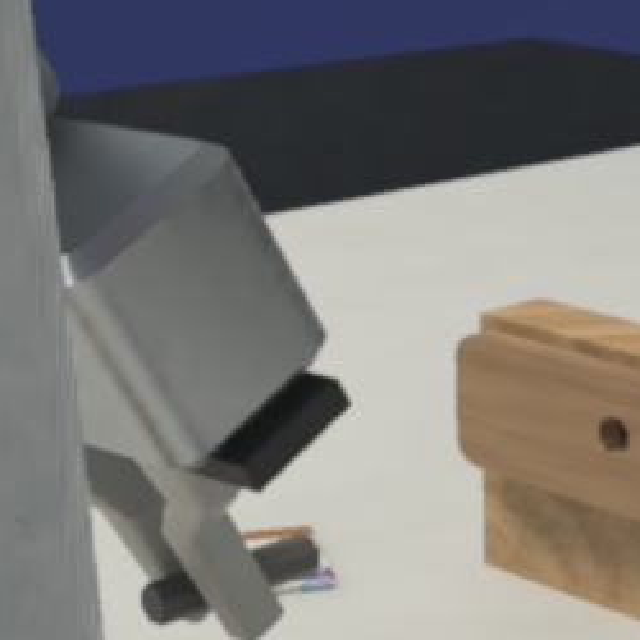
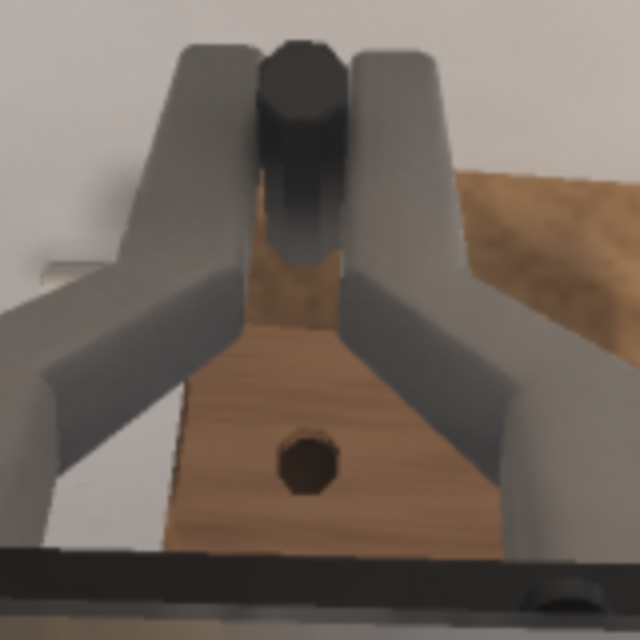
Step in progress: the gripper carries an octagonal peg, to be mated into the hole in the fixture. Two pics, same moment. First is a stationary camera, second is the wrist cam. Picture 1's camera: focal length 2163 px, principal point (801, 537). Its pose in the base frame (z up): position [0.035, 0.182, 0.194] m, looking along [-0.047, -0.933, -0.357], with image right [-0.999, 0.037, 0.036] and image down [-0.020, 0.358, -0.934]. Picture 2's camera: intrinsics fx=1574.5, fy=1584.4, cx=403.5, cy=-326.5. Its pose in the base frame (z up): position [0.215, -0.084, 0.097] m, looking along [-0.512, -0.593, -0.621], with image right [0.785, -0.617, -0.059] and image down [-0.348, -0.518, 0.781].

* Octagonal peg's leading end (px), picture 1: (308, 552)
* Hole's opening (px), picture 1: (613, 436)
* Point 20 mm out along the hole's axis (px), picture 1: (548, 457)
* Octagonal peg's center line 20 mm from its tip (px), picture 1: (221, 582)
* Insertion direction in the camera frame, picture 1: [0.62, -0.26, 0.74]
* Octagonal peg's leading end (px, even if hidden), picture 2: (305, 228)
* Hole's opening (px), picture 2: (307, 461)
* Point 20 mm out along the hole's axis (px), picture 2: (307, 425)
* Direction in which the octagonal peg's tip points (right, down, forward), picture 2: [-0.04, 0.62, 0.78]
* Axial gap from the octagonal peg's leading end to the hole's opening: 83.5 mm
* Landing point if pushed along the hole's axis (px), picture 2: (309, 434)
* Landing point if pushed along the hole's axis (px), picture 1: (613, 451)
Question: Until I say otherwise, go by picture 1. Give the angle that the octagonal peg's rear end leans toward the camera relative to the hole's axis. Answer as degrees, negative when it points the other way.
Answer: 0
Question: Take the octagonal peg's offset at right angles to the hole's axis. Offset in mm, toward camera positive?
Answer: -1.4 mm
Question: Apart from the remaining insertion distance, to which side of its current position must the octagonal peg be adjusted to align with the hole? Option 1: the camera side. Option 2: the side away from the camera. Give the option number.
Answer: 1
